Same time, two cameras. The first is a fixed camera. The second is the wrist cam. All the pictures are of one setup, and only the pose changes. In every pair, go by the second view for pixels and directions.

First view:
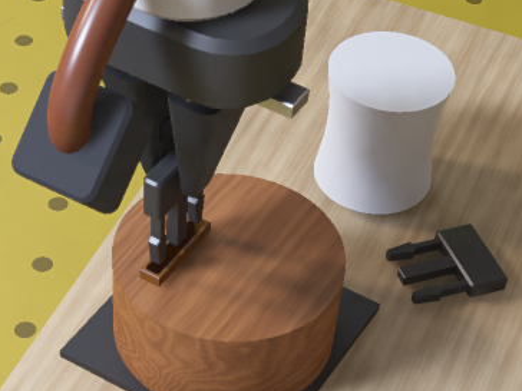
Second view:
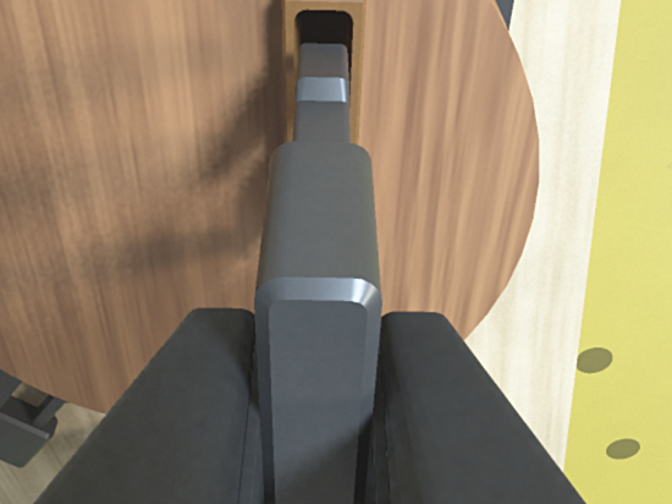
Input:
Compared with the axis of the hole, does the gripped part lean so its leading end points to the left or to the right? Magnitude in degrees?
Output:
0.0°
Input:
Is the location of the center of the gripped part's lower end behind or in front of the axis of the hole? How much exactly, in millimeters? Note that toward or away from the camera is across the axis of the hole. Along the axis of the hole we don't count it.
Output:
0 mm
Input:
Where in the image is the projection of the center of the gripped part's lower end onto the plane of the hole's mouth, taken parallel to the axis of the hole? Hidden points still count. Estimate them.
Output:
(321, 154)
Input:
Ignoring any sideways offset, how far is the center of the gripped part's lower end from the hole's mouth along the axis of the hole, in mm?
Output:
3 mm

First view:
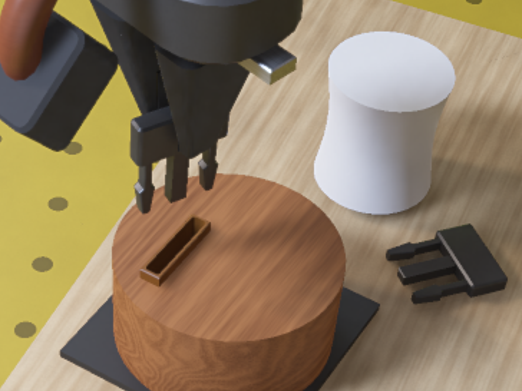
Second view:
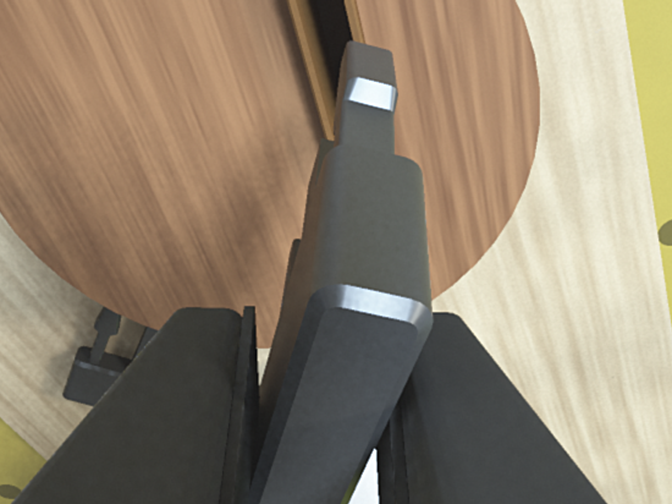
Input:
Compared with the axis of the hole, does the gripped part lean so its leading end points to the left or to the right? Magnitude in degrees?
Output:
Right, 3.2°
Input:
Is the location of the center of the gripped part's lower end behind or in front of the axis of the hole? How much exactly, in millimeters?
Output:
In front, 2 mm
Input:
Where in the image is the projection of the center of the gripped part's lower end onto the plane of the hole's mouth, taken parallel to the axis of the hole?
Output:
(333, 60)
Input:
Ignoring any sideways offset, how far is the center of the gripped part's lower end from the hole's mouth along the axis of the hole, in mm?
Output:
28 mm

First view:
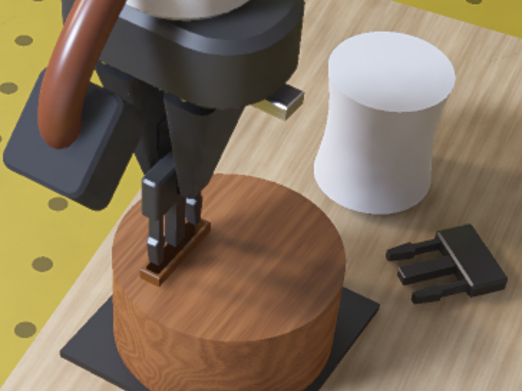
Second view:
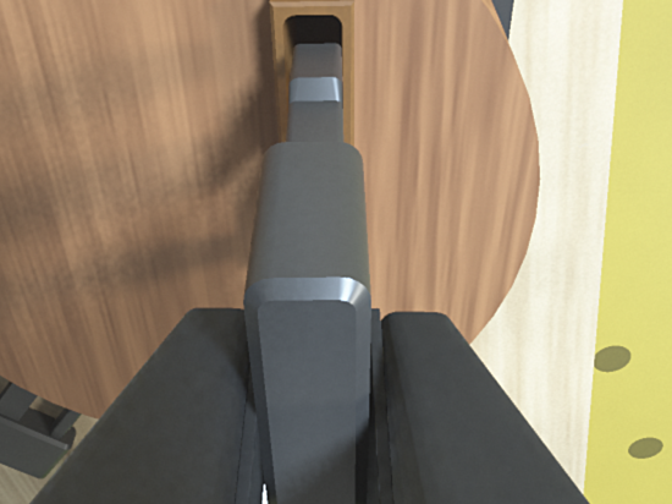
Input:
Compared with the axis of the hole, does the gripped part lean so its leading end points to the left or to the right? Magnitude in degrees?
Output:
Left, 0.4°
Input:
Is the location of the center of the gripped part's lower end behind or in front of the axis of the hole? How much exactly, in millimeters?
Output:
0 mm
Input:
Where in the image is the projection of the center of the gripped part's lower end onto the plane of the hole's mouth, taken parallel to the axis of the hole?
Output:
(321, 157)
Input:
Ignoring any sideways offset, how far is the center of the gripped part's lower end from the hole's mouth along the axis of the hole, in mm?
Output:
3 mm

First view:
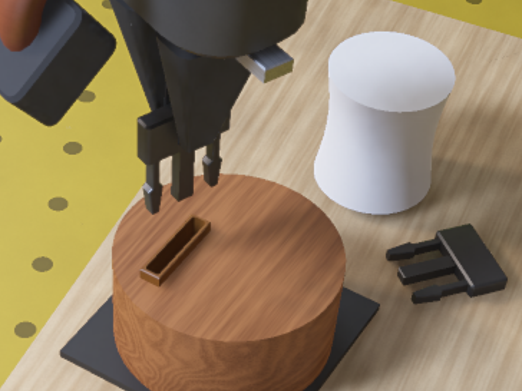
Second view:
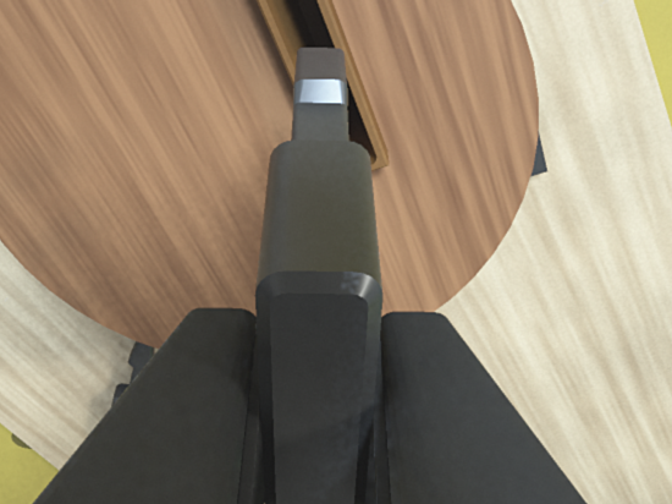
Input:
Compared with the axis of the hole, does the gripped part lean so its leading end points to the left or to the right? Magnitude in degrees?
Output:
0.0°
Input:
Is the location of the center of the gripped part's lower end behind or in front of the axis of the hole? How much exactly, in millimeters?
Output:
Behind, 2 mm
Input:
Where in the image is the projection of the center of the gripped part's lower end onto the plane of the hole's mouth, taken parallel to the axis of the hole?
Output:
(319, 81)
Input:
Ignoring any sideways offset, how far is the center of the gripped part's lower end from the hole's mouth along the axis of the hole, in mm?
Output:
26 mm

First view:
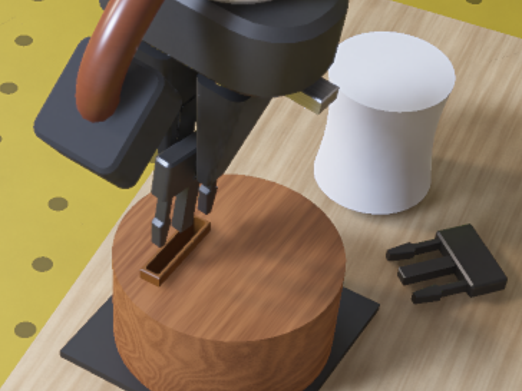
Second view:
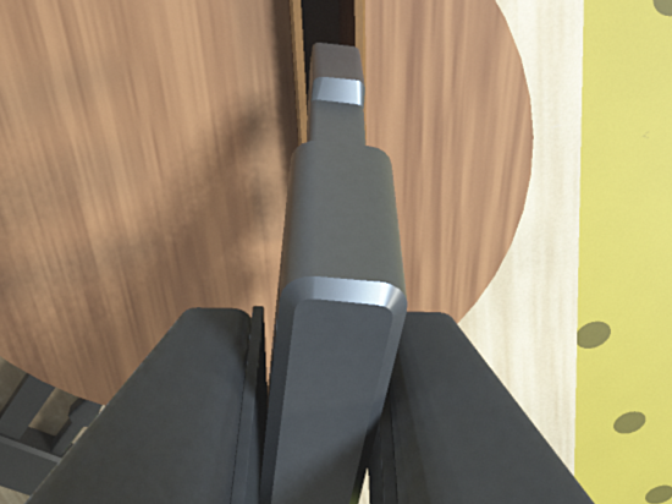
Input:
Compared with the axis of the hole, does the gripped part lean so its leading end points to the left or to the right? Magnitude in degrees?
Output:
Right, 5.0°
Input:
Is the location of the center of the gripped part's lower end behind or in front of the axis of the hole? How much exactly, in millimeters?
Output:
0 mm
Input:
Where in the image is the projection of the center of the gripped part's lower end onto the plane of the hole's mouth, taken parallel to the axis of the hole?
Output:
(314, 125)
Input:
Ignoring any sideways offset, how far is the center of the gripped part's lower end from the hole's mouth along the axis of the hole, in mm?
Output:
12 mm

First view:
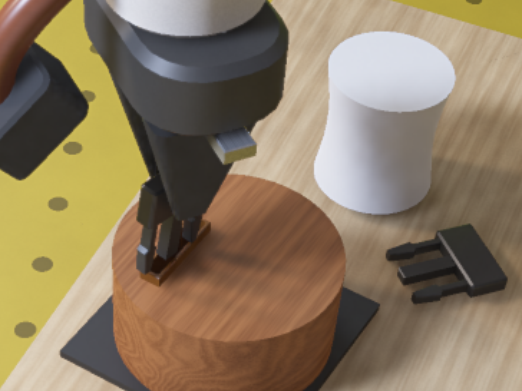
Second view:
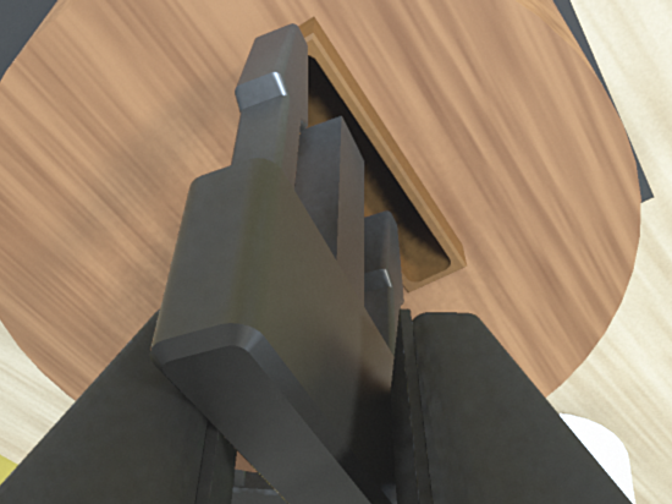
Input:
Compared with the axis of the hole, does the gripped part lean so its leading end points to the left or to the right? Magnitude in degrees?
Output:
Right, 1.9°
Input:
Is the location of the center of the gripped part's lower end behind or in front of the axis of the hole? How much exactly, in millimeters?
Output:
In front, 7 mm
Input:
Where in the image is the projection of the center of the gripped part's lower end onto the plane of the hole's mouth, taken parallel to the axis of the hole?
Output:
(332, 136)
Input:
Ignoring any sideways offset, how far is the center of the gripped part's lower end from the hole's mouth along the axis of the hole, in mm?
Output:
2 mm
